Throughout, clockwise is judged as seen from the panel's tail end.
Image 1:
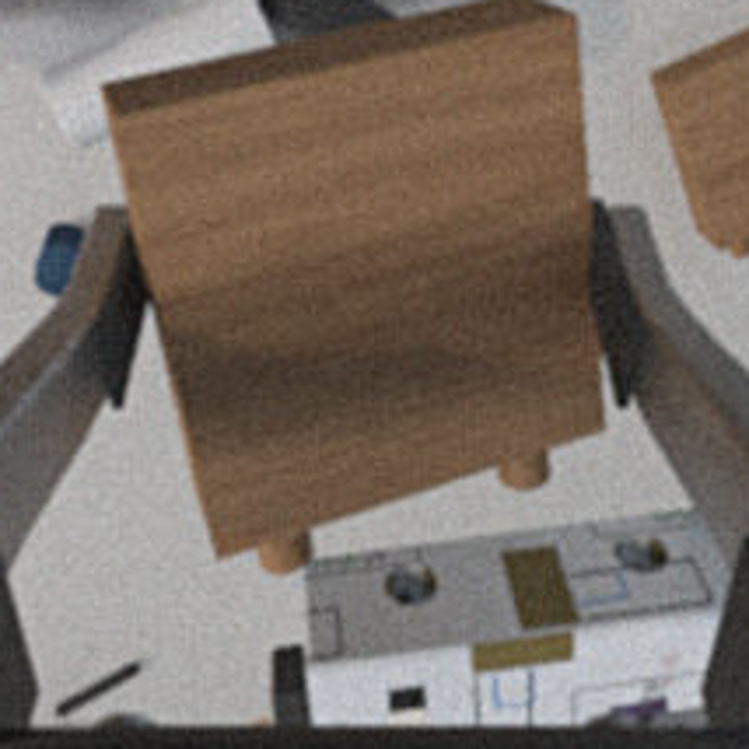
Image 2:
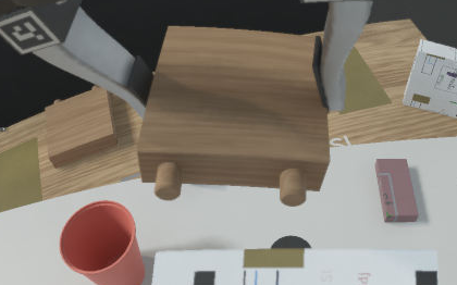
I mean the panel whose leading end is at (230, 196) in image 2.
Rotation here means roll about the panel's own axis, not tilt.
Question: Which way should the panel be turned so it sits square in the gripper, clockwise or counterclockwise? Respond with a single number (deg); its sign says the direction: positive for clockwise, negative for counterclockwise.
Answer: 19
